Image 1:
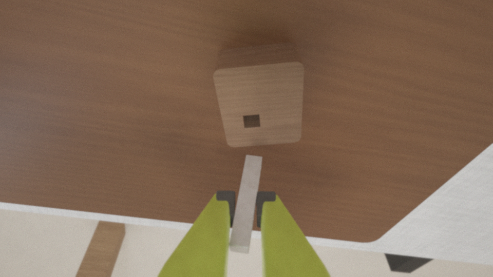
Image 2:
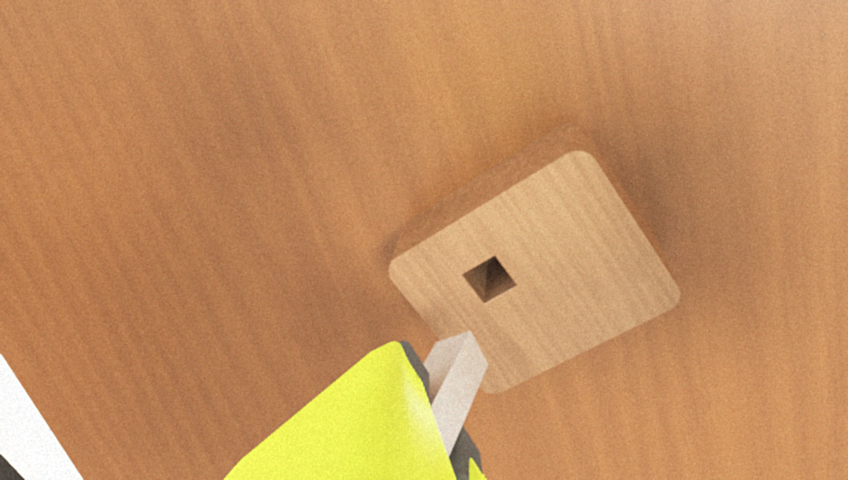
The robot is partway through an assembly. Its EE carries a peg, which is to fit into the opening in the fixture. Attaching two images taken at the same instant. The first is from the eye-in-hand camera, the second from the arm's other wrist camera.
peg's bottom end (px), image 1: [254, 159]
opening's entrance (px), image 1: [251, 121]
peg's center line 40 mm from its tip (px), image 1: [241, 234]
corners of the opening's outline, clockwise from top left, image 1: [242, 116], [259, 114], [260, 127], [244, 128]
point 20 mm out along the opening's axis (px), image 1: [252, 146]
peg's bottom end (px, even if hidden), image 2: [462, 352]
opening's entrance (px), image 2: [489, 280]
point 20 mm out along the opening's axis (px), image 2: [485, 327]
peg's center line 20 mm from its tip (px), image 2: [434, 407]
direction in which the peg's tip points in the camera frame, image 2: [0.30, -0.35, 0.89]
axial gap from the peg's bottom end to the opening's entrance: 24.5 mm
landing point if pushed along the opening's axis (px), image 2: [470, 292]
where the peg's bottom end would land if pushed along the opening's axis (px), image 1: [253, 128]
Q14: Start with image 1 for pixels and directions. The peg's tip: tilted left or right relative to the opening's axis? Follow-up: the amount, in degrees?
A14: right, 9°
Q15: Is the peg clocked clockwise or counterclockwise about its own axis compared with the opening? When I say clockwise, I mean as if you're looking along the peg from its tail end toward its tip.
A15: clockwise
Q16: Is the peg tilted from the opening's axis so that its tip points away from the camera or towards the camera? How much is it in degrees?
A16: towards, 7°
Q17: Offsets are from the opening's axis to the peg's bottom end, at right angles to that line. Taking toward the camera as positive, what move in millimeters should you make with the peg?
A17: 5.6 mm
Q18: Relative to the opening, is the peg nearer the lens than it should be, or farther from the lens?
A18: Farther
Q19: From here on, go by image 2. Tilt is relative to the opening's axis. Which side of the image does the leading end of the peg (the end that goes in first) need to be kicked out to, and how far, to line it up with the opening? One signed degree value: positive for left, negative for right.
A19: 11°
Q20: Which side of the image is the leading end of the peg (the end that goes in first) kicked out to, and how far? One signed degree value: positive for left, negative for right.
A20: -11°
